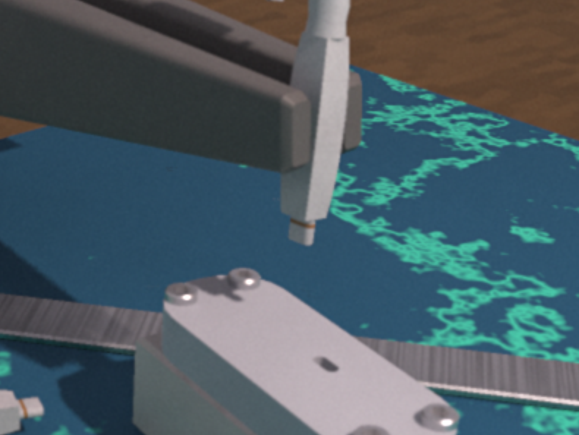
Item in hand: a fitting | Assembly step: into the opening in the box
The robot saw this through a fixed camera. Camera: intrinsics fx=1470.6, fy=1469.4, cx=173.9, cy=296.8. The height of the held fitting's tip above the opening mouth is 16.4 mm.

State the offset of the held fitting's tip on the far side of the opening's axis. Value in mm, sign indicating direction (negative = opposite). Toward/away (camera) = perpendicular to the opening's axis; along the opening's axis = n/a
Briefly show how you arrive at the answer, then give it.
Tip at (300, 241), opening at (325, 364)
Gap along the axis ≈ 16.4 mm
Pushed straight in, it lands at (293, 322)
Its miss has a component of 38.3 px farther from the camera
Scale that way ≈ 2.67 px/mm
Offset = 38.3 / 2.67 = 14.3 mm
Answer: 14.3
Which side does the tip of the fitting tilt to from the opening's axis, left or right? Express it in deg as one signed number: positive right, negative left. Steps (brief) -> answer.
Tip at (300, 241)
30 mm back along its center line: (320, 74)
If it were straight, that would be at (314, 79)
The difference has a component of 4.9 px right
At about 5.91 px/mm, that's 4.9 / 5.91 = 0.8 mm
Its tail end leans asin(0.8 / 30) = 2° that way, so its tip points left
Answer: -2
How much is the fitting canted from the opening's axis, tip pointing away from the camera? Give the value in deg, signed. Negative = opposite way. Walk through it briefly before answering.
If it were straight, the fitting would be seen about 66° from end-on
It's seen about 73° from end-on
Its tail end leans 73 - 66 = 7° farther from the camera, so its tip points closer to the camera
Answer: -7
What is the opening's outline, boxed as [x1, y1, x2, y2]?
[312, 356, 338, 371]
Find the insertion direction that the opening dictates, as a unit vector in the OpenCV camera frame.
[-0.04, 0.89, 0.45]
